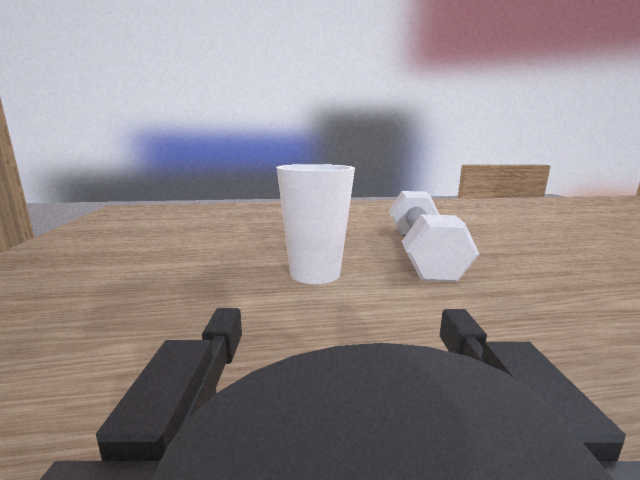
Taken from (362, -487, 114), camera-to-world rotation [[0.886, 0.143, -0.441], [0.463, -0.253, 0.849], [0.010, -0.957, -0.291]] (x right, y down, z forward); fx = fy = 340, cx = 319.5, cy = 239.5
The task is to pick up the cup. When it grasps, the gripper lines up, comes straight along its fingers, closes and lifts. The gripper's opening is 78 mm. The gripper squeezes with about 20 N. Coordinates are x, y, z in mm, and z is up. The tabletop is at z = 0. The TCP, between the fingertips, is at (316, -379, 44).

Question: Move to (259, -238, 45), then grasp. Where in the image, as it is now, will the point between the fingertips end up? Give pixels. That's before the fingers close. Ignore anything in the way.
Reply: (348, 224)

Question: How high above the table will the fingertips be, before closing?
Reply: 45 mm

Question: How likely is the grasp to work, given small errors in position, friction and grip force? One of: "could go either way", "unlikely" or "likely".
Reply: unlikely

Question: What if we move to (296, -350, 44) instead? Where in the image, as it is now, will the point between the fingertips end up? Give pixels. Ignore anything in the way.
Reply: (329, 285)

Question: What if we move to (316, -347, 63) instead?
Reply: (371, 253)

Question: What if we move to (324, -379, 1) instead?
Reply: (357, 420)

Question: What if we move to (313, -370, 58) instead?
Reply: (345, 281)
